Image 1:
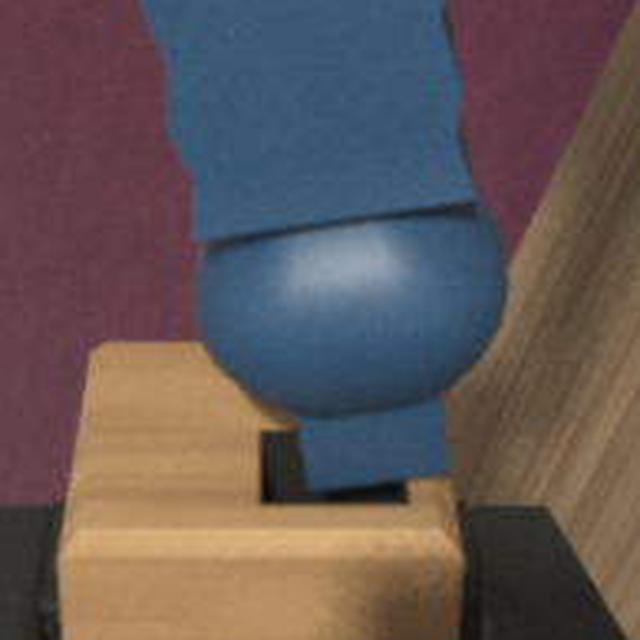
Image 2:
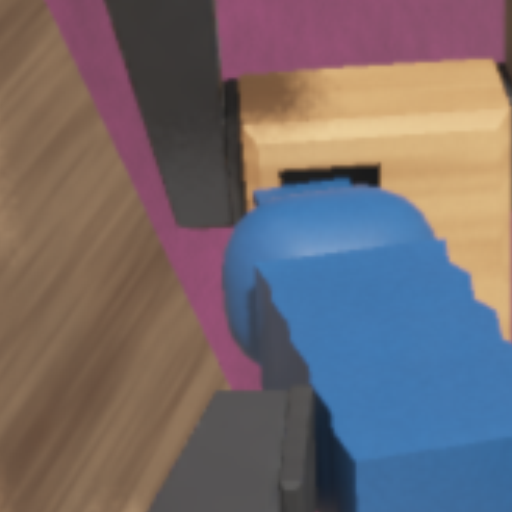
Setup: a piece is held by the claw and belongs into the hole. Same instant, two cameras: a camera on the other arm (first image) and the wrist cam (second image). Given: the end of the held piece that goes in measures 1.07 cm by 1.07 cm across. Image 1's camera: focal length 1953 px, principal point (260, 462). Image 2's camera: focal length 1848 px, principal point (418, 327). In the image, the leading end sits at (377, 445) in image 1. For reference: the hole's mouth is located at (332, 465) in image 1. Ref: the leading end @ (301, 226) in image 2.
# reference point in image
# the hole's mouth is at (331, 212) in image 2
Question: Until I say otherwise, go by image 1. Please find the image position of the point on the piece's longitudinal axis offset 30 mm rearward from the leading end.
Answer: (318, 94)

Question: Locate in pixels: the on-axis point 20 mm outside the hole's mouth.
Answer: (337, 232)

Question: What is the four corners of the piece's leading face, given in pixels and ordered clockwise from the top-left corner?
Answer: (312, 419), (438, 401), (446, 473), (313, 491)

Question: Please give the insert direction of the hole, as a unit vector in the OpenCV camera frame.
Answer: [0.00, 0.86, 0.51]

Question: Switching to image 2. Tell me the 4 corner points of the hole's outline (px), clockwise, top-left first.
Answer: (278, 169), (380, 162), (383, 252), (284, 259)

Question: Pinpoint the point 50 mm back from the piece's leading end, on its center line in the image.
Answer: (423, 447)

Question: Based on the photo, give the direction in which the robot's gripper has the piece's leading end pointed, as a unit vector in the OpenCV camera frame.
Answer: [-0.27, -0.44, 0.85]

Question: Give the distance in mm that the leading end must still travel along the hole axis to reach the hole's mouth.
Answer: 1 mm

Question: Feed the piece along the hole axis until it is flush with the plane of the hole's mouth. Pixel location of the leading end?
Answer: (300, 221)

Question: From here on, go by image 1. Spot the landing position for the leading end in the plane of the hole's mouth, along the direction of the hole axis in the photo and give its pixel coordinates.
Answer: (377, 460)

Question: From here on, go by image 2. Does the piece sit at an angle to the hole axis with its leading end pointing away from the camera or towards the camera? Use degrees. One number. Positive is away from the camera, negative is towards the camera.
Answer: 3

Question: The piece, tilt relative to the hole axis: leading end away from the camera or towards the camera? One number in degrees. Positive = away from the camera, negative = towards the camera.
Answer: 3

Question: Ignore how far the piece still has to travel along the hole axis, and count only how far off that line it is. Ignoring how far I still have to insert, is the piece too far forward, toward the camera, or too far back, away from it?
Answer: It's too far back.

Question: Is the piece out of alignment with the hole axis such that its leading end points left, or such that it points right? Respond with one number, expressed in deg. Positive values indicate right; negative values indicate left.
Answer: -10

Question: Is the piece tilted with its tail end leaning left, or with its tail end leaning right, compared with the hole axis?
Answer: right
